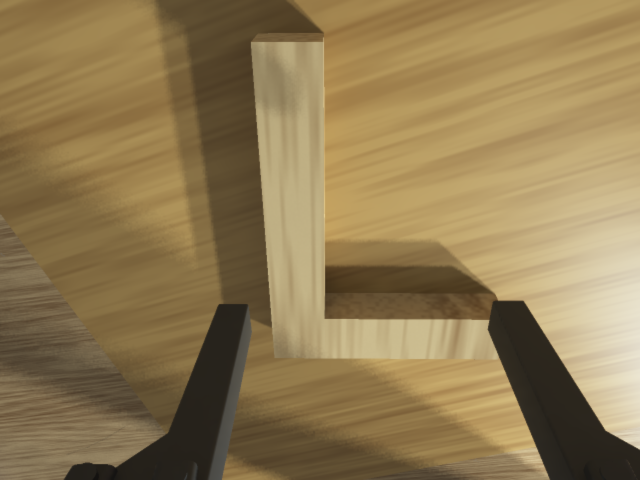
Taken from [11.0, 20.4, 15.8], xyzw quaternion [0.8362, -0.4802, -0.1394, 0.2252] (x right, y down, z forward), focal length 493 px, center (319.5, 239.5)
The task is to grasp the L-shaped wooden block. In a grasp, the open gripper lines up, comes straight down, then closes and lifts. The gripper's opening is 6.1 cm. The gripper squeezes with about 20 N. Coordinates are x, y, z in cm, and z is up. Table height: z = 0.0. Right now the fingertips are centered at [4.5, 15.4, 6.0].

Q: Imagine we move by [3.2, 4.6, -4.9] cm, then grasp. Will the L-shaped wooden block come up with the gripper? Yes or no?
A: Yes
